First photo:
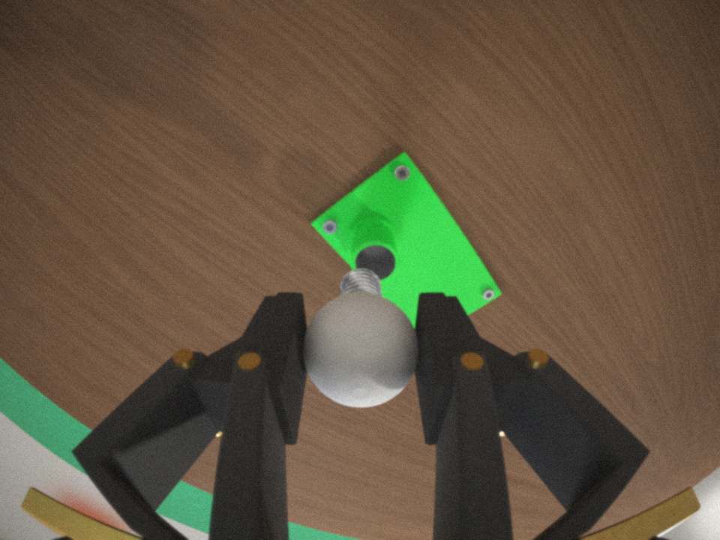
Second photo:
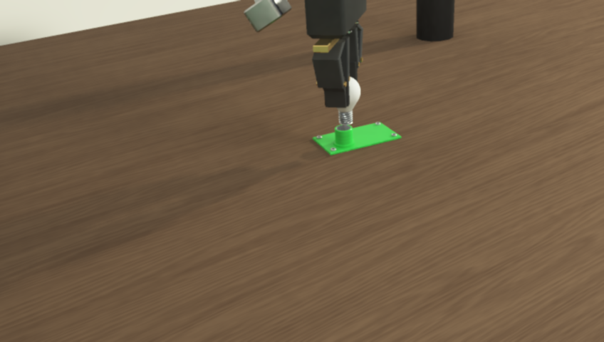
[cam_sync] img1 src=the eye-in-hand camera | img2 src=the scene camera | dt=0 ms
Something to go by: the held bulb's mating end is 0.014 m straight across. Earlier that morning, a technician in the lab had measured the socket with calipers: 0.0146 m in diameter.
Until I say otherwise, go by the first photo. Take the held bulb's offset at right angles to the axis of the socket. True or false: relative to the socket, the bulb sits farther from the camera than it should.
True
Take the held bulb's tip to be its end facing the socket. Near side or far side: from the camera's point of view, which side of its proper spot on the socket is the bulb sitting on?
Far side
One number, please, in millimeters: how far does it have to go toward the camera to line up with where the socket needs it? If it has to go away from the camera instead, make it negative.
+3.7 mm
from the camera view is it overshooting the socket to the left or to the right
to the left
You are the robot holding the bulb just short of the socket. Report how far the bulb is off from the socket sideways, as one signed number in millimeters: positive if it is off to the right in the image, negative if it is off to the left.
-5.3 mm
